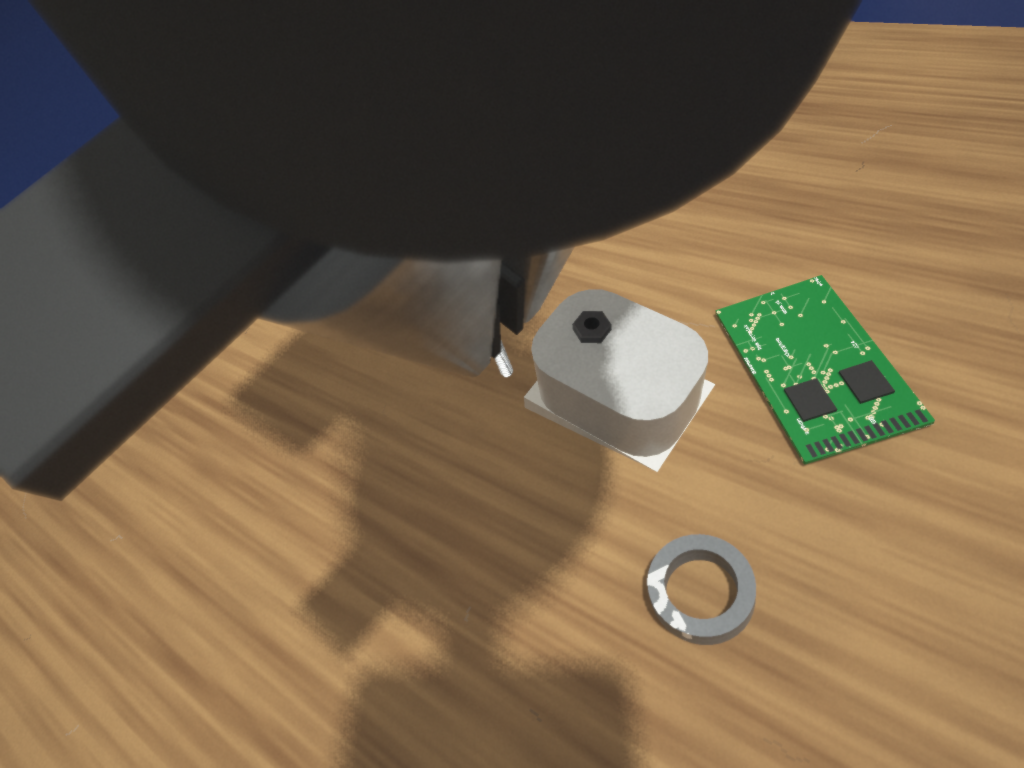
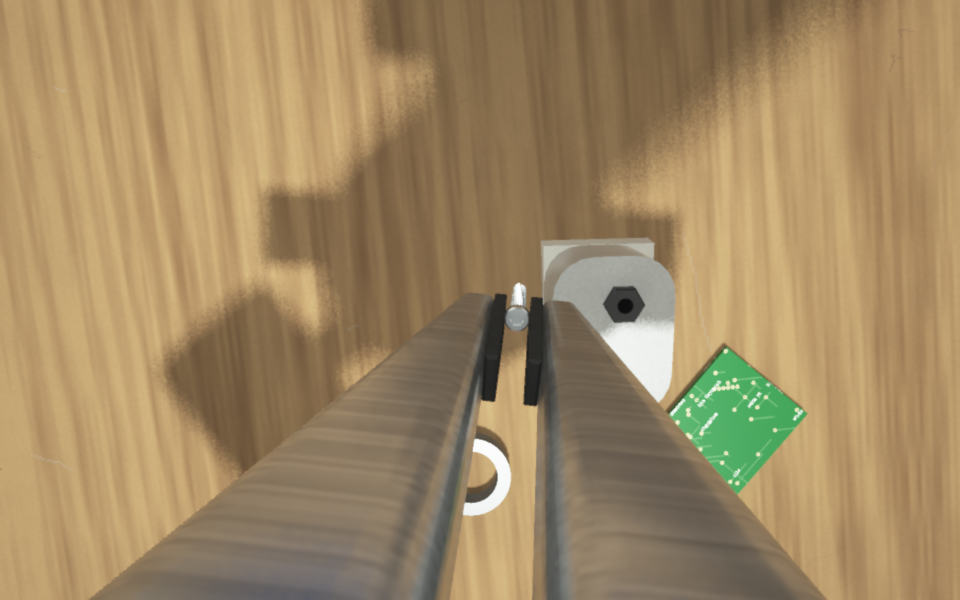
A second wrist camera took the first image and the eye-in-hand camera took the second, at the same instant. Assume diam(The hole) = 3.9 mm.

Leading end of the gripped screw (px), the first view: (507, 371)
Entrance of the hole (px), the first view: (591, 323)
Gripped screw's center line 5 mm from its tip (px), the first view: (502, 360)
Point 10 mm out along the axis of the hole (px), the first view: (590, 297)
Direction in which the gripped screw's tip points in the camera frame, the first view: [0.20, 0.47, 0.86]
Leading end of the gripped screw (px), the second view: (519, 289)
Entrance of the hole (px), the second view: (625, 306)
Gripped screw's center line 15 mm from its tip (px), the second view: (518, 305)
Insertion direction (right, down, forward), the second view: [-0.01, -0.23, 0.97]
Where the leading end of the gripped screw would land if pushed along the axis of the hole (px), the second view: (517, 283)
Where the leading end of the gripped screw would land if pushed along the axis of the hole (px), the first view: (511, 386)
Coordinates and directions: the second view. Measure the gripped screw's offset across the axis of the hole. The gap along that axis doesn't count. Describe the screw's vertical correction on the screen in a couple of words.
Move it down
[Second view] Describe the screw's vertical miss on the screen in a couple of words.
Too far up
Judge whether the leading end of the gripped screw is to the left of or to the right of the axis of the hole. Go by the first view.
Left
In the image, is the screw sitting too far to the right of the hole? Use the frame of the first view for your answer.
No
